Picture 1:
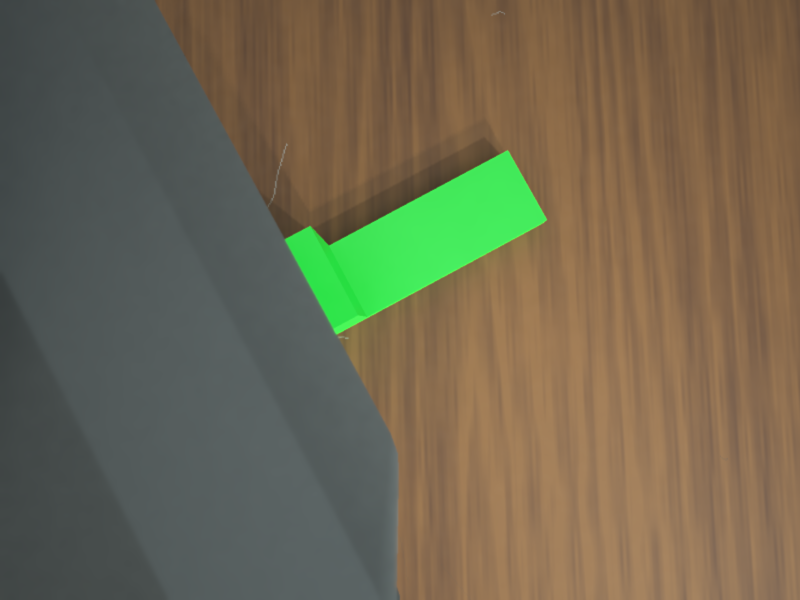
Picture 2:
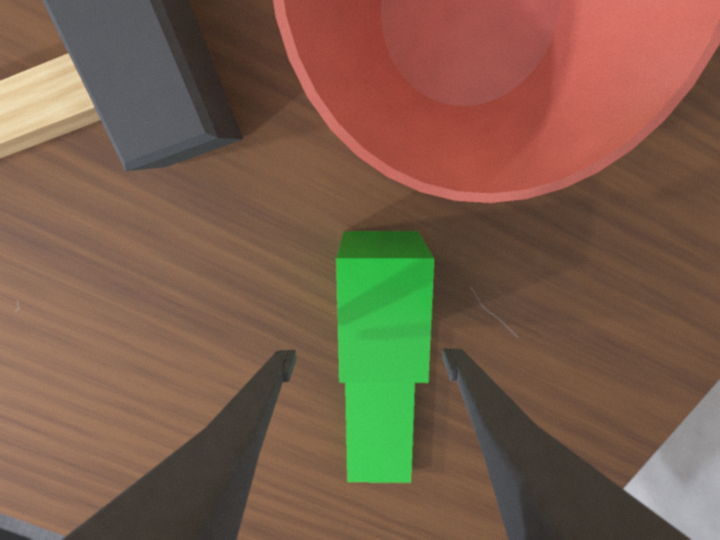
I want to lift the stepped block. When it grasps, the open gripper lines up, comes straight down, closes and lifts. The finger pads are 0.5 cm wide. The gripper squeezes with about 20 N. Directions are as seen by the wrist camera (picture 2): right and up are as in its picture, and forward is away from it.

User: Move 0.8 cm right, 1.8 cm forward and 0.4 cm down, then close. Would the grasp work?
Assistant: Yes.

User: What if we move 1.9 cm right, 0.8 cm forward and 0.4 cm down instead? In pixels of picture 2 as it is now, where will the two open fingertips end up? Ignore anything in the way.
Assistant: (345, 359) and (484, 358)

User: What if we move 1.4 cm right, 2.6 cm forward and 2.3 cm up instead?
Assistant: (334, 292) and (460, 290)
